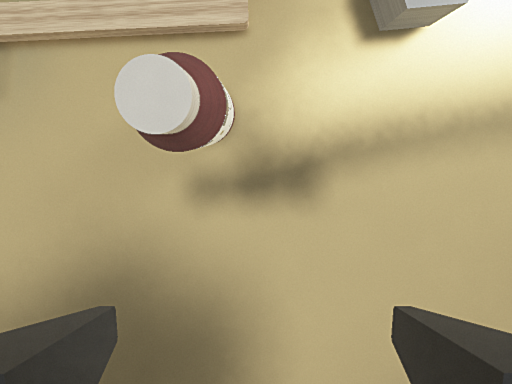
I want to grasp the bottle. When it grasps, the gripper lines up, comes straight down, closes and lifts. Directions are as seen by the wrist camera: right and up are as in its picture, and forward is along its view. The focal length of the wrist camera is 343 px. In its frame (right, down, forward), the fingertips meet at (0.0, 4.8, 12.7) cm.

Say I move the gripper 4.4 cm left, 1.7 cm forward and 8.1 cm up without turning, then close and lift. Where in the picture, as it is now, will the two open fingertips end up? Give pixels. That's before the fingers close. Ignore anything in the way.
(29, 114) and (272, 114)

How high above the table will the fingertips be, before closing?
10.1 cm

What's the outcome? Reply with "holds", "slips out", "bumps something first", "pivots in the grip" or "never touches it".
holds
